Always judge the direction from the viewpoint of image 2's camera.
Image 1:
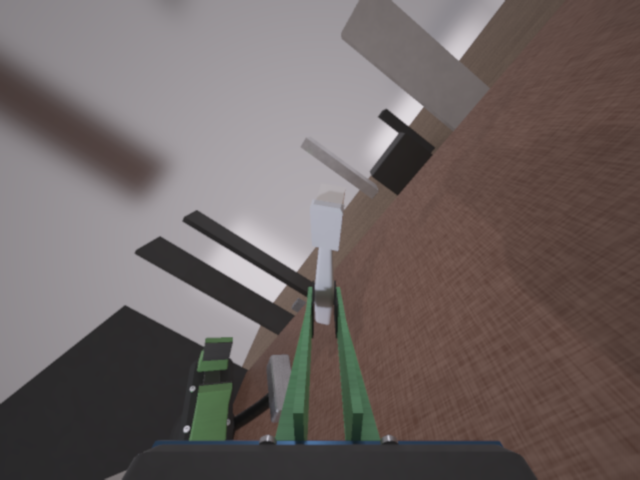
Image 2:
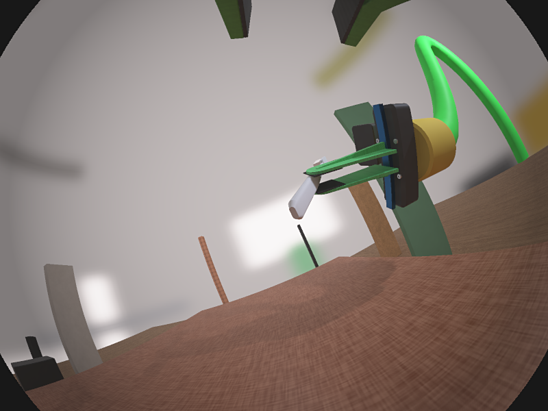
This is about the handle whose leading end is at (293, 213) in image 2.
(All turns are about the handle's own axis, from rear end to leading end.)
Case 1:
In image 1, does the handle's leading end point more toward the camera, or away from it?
away

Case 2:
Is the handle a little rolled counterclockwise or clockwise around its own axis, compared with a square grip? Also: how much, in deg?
counterclockwise, 13°

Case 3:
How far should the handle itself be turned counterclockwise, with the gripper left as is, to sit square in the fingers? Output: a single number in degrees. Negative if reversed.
-13
